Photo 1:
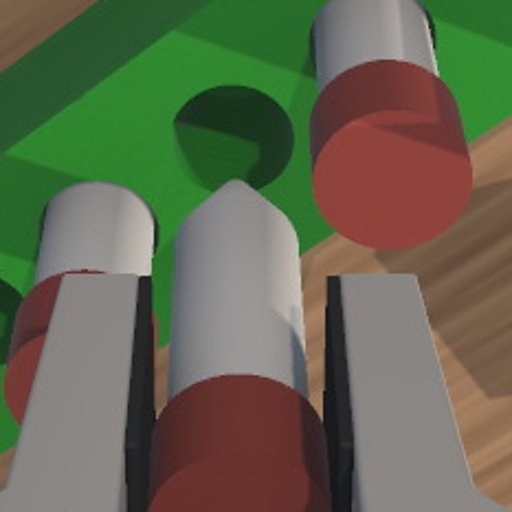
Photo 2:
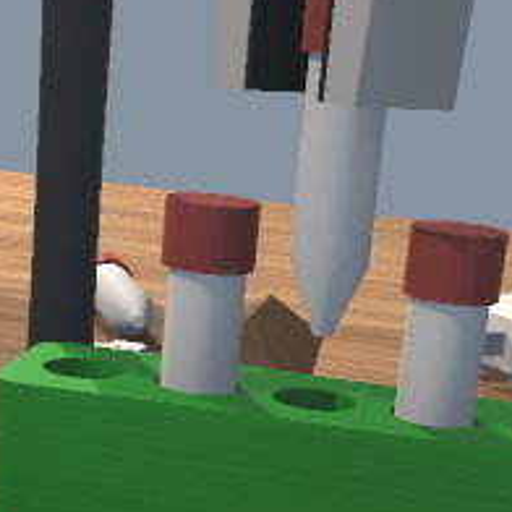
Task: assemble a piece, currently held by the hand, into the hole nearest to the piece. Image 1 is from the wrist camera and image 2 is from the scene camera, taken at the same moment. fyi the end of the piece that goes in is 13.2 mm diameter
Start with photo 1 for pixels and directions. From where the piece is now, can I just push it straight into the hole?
Yes. It's lined up and straight, so push it straight in.
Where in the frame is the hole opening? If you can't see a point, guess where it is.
(231, 140)
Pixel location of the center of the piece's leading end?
(235, 192)
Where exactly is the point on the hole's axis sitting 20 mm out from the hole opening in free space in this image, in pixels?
(231, 231)
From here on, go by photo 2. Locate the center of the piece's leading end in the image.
(321, 334)
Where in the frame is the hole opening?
(314, 399)
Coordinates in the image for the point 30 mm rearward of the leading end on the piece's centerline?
(340, 151)
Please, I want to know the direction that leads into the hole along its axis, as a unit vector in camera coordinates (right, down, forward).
[-0.09, 0.93, 0.34]
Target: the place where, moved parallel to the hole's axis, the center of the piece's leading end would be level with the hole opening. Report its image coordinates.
(314, 398)
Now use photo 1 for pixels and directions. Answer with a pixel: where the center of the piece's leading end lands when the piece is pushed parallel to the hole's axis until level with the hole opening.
(235, 144)
